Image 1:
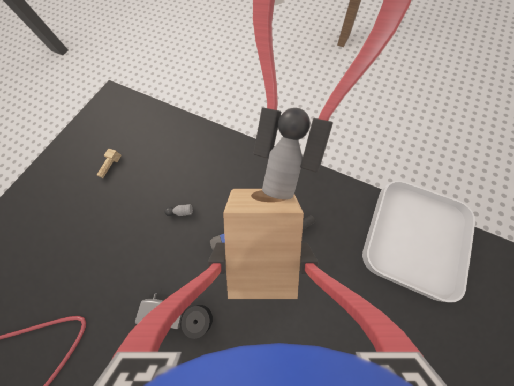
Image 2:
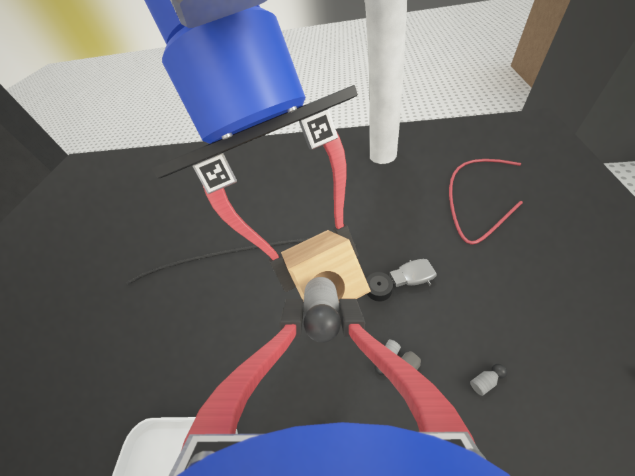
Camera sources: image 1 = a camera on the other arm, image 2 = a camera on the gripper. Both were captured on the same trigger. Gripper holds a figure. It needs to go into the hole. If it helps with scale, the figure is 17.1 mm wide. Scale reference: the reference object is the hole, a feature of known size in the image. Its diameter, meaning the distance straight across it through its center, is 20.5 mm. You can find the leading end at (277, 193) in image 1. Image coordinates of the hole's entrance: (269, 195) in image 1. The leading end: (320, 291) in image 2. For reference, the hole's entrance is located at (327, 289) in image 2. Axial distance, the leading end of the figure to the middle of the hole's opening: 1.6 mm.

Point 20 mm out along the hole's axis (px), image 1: (270, 158)
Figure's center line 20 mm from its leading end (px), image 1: (286, 157)
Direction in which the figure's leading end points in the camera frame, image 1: [-0.19, 0.91, 0.36]
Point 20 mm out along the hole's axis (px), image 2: (336, 301)
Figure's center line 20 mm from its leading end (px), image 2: (321, 306)
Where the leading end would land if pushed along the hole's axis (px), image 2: (319, 290)
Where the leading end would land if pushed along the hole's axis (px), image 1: (277, 196)
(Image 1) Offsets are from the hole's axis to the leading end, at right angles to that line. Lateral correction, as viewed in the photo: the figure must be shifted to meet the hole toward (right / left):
Left
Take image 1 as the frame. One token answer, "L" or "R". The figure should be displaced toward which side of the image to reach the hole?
L
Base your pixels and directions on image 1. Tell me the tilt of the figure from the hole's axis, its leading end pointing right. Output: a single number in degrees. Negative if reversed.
-11
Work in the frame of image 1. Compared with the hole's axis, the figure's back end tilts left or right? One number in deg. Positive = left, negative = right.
-11
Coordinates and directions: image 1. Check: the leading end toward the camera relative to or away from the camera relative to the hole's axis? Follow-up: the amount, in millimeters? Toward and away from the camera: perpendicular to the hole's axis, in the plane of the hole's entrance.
0.7 mm toward
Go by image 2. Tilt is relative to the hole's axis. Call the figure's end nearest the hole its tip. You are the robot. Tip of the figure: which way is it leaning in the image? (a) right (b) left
a
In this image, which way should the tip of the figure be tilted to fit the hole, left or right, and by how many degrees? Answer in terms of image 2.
Left, 11 degrees
